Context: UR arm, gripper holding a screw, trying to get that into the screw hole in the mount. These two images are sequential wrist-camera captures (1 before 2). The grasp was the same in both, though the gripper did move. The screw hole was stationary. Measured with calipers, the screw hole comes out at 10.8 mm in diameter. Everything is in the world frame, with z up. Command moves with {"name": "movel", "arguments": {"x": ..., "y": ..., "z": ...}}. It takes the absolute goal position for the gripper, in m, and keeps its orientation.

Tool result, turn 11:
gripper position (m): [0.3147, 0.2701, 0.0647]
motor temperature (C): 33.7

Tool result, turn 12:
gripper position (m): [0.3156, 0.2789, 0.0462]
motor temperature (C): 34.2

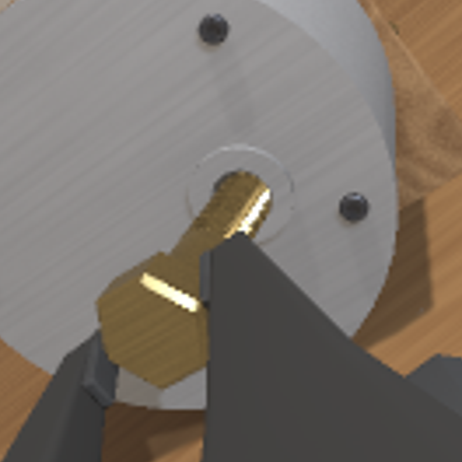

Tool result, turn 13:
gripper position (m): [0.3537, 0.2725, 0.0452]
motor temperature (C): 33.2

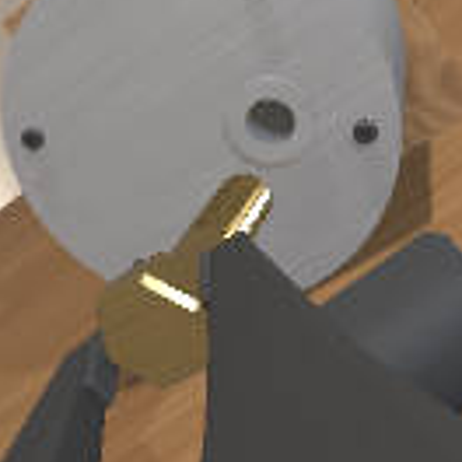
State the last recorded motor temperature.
33.2 C
